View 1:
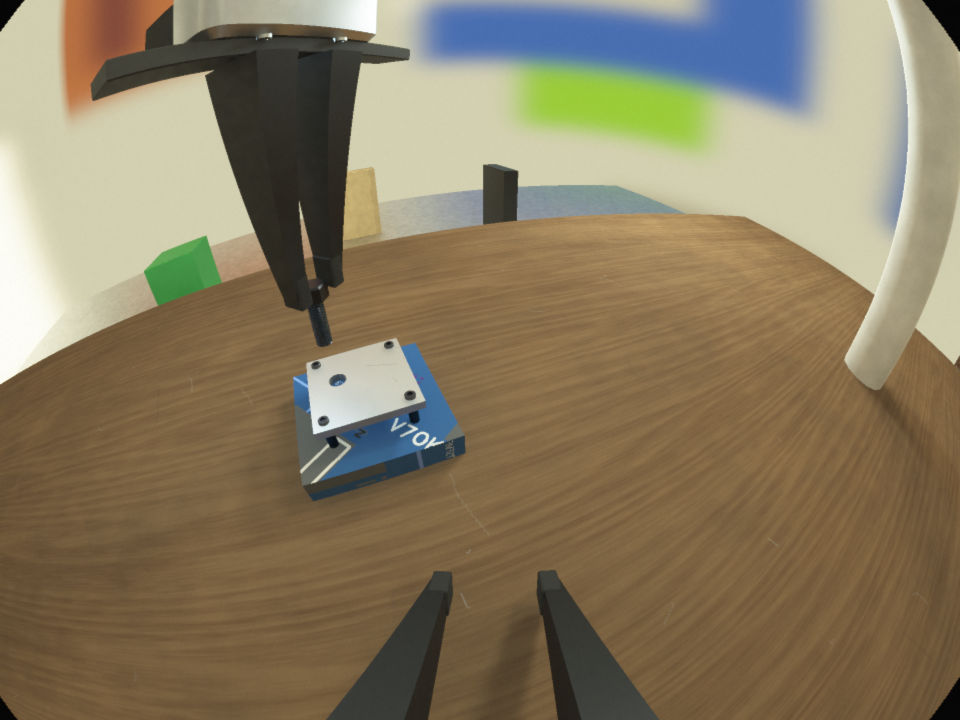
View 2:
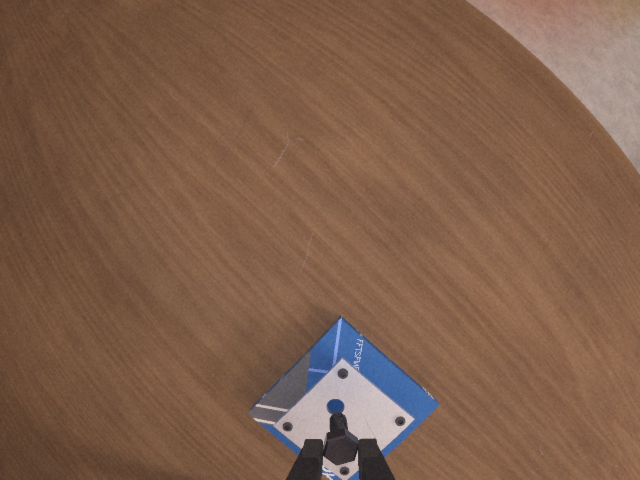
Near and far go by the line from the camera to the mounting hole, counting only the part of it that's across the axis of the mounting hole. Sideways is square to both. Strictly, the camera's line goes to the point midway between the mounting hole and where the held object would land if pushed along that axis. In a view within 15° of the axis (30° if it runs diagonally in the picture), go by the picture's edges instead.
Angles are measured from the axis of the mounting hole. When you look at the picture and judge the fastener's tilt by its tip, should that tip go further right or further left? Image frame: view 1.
The tip should go further right.
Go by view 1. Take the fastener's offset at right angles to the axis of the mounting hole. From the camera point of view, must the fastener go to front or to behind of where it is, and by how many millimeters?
To front, 2.8 mm
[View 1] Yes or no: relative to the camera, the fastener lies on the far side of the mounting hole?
Yes
